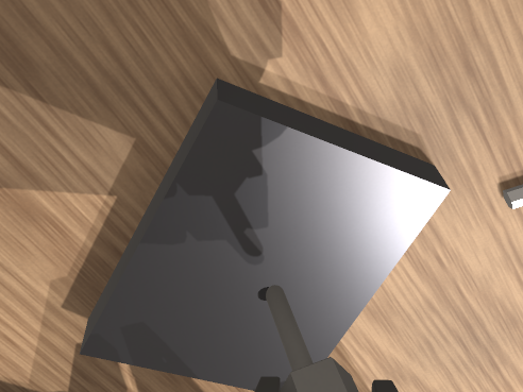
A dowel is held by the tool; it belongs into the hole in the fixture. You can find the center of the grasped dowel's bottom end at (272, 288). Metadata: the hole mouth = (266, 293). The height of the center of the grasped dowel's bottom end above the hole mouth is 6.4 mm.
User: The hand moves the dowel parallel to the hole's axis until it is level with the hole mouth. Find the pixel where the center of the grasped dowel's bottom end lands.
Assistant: (269, 269)
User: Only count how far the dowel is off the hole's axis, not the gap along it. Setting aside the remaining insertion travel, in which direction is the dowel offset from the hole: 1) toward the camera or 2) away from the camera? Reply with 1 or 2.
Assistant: 1
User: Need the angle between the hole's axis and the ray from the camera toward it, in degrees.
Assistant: 50 degrees
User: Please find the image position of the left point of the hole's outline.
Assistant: (257, 295)
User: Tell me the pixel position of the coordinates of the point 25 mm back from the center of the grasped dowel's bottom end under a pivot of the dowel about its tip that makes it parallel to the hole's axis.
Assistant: (284, 380)
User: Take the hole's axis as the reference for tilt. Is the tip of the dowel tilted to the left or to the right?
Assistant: The tip is tilted to the left.
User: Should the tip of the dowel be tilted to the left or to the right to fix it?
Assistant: The tip should be tilted to the right.
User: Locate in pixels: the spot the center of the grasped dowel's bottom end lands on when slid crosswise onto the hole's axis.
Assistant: (269, 313)
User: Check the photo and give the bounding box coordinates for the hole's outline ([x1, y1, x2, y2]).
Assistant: [257, 287, 275, 300]
